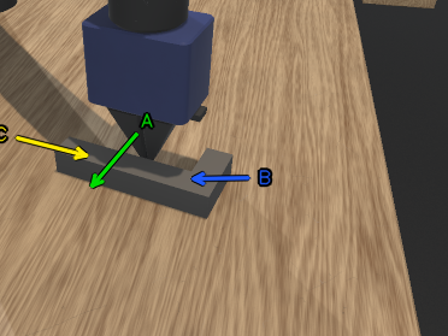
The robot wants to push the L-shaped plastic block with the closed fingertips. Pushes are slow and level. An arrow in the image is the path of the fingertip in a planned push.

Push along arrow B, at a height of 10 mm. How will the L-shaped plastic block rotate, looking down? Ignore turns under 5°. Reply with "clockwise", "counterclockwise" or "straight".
straight
